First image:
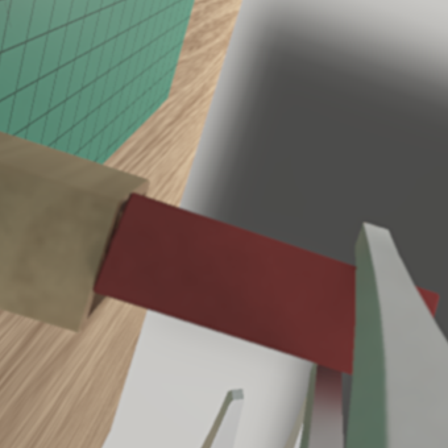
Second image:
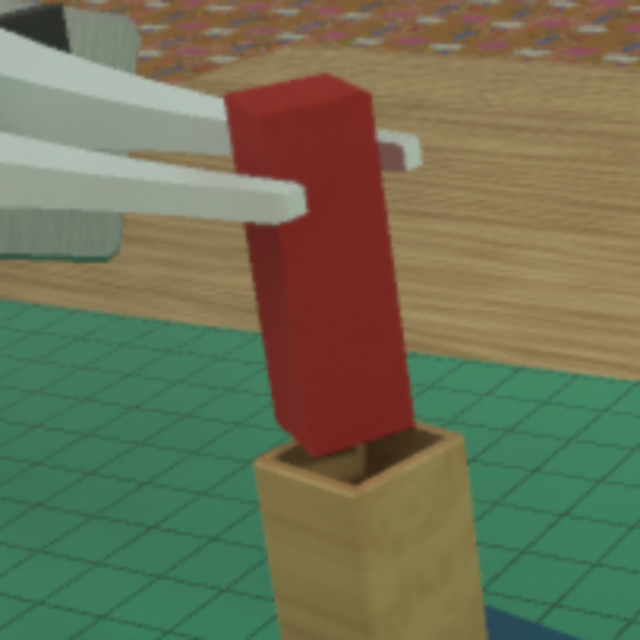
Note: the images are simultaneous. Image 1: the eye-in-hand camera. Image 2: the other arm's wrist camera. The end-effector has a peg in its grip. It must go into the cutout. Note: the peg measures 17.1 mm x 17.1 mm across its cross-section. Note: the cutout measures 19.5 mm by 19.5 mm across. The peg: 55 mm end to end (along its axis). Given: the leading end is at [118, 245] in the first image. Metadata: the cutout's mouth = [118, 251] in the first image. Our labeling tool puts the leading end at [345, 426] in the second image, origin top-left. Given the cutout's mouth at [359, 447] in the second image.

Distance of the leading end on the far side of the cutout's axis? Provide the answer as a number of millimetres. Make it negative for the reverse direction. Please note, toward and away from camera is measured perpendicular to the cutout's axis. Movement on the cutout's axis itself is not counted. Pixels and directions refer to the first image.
-7.4
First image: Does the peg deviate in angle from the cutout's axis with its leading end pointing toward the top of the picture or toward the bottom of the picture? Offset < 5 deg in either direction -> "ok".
ok
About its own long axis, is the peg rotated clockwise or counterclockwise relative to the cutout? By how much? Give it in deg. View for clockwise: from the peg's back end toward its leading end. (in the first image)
clockwise, 21 deg
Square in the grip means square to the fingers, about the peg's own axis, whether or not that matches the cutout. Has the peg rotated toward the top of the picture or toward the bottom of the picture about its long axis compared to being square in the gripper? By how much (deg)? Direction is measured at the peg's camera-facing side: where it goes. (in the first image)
up, 27 deg
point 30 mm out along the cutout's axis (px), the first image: [275, 301]
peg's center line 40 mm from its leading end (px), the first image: [336, 316]
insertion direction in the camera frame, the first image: [-0.94, -0.32, -0.09]
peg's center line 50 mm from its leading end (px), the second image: [300, 122]
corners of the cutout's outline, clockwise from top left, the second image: [269, 458], [362, 412], [447, 437], [355, 486]
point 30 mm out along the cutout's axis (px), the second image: [334, 265]
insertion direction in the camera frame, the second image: [0.07, 0.95, 0.31]
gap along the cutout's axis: 0.8 mm
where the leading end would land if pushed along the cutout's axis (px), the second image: [345, 430]
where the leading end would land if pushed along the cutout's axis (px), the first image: [113, 243]
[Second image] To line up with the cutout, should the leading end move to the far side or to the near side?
near side
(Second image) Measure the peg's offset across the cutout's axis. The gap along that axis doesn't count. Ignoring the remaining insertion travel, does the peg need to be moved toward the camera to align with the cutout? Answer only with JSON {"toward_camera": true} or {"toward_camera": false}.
{"toward_camera": true}
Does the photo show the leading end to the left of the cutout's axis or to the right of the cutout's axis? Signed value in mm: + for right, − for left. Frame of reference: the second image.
-1.7
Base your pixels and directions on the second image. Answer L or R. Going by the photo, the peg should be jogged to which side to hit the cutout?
R
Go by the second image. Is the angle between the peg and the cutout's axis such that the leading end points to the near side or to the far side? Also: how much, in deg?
0 deg
